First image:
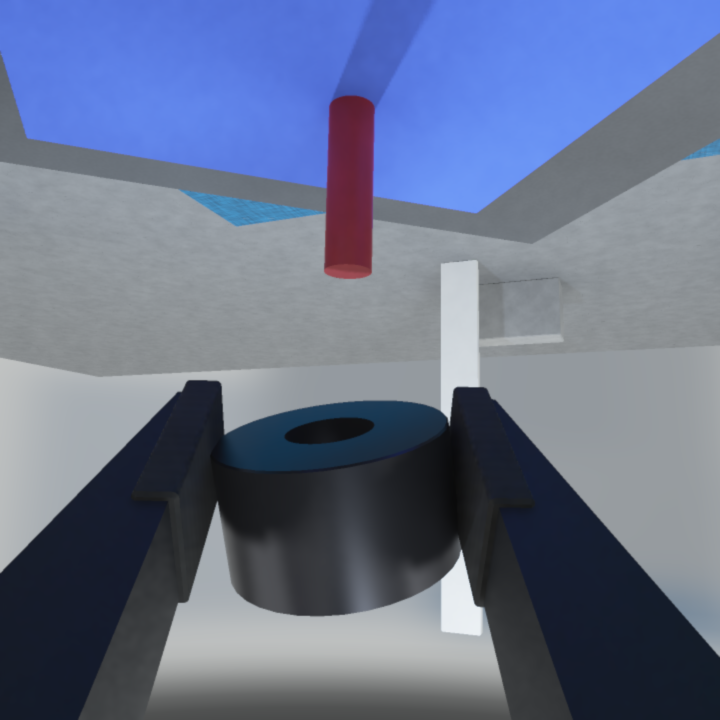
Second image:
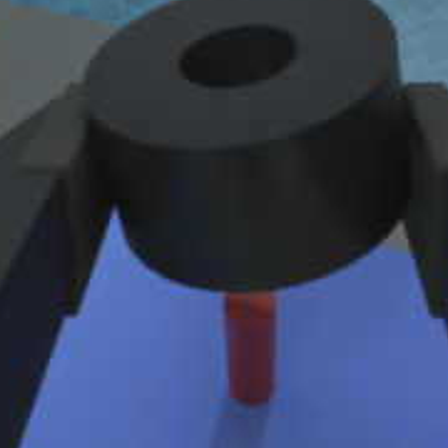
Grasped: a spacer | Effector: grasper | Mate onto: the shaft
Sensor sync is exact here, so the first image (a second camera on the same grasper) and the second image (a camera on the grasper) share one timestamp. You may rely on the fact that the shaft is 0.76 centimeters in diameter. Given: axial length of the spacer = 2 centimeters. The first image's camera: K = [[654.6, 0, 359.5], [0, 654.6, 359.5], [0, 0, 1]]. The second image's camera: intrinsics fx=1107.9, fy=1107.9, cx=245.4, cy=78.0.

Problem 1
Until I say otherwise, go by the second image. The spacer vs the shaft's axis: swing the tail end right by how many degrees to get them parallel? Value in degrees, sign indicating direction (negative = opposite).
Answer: 8
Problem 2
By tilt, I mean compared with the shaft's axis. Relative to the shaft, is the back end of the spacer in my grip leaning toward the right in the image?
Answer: No
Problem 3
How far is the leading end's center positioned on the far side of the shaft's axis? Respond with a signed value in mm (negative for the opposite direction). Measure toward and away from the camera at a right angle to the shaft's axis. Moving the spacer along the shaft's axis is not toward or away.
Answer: 1.8
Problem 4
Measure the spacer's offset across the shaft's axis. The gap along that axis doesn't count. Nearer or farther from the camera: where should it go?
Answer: nearer
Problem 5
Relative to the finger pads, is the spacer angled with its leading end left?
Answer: No
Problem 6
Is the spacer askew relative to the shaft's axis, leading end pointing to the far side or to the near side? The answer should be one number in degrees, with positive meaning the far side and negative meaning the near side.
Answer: -19
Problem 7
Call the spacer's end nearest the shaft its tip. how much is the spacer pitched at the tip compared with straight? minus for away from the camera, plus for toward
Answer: +19°
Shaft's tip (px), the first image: [347, 271]
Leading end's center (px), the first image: [329, 430]
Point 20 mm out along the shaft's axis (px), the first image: [344, 397]
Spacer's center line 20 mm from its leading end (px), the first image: [345, 550]
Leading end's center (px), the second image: [264, 193]
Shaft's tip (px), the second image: [249, 300]
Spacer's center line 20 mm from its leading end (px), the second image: [238, 56]
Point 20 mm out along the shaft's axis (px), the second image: [247, 226]
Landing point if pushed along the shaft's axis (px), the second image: [265, 289]
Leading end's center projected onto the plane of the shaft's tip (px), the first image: [333, 274]
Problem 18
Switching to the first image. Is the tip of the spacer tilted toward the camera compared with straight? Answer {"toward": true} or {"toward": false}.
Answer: {"toward": true}
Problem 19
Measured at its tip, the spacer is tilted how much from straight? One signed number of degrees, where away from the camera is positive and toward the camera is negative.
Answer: -19°
